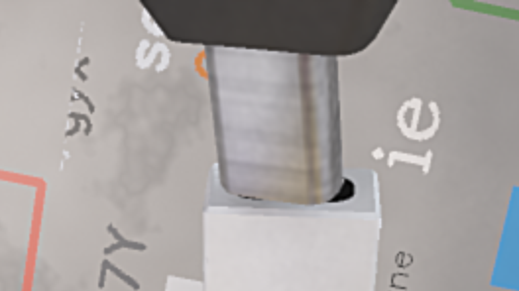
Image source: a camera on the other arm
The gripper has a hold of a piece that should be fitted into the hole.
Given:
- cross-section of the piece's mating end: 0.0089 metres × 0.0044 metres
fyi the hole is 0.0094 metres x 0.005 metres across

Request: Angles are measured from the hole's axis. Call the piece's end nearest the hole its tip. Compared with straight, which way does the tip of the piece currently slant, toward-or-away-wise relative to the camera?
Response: Away from the camera
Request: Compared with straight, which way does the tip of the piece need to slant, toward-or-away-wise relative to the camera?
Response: Toward the camera
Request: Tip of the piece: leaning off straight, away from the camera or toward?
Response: Away
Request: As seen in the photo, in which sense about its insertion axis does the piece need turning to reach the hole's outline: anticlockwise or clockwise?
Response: anticlockwise
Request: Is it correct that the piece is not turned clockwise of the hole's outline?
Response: No
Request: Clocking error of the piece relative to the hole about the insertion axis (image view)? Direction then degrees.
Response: CW 24 deg
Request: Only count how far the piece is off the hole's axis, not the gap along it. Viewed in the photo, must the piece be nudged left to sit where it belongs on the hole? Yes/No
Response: No
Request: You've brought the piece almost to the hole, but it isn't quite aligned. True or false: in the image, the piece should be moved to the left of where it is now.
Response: False
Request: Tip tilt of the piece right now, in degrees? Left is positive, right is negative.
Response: -6°
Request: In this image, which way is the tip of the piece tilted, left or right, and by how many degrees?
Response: Right, 6 degrees
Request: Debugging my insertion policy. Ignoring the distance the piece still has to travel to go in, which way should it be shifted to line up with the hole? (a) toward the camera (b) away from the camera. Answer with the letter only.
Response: b
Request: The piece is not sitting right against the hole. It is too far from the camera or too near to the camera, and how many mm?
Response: Too near to the camera, by 5.0 mm.
